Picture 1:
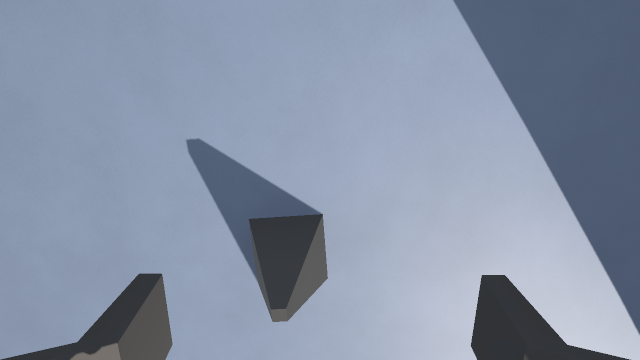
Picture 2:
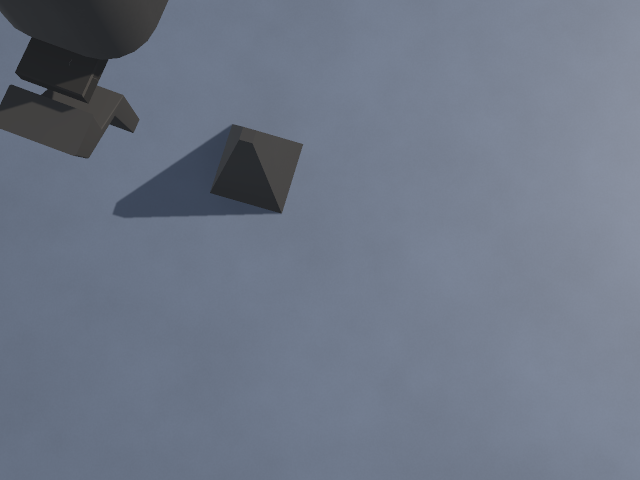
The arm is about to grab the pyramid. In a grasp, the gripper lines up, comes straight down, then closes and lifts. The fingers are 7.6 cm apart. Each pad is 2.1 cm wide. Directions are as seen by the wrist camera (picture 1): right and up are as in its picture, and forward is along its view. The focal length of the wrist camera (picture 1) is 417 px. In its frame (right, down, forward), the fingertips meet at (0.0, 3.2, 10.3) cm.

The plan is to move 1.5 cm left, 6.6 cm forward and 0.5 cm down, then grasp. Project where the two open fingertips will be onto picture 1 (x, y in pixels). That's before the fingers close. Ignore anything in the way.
(189, 271) and (377, 272)

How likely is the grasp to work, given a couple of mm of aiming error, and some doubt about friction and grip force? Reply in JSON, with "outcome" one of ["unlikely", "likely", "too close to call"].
{"outcome": "likely"}

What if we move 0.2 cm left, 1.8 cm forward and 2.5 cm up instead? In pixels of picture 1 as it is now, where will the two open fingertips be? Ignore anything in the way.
(183, 204) and (445, 205)

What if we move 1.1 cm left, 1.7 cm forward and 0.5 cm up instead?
(151, 276) and (416, 277)

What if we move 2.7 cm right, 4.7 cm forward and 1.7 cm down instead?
(290, 316) and (503, 317)
